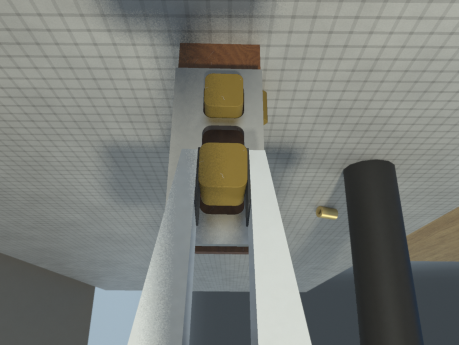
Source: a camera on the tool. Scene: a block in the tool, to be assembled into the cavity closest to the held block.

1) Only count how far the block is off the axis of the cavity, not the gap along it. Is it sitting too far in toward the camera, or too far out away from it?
Too far out away from it
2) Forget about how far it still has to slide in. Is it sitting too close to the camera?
No
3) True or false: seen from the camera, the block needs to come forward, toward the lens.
True
